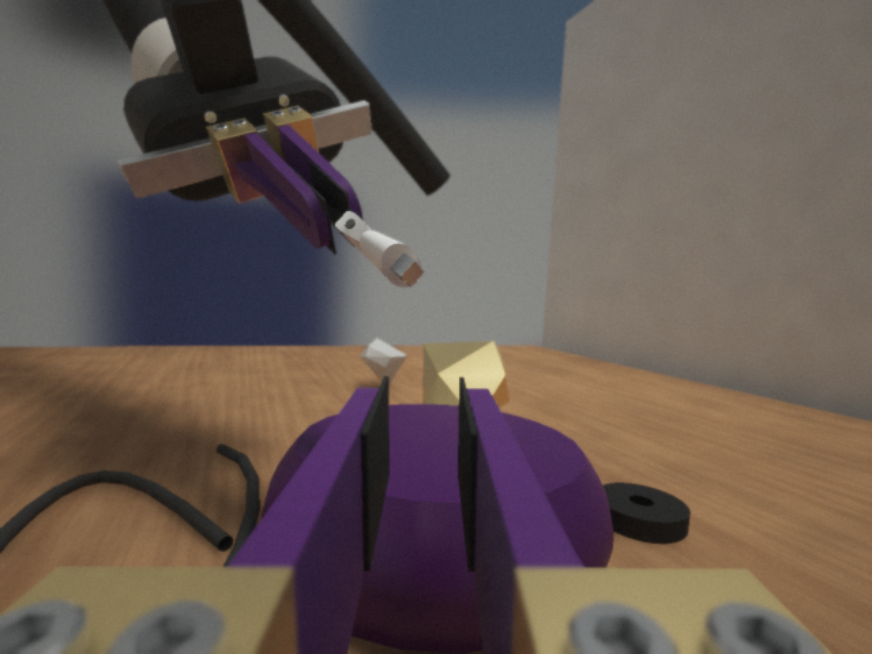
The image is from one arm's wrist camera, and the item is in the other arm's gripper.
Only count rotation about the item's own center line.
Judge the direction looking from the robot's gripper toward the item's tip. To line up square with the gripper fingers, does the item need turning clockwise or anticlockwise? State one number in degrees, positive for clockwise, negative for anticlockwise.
-29
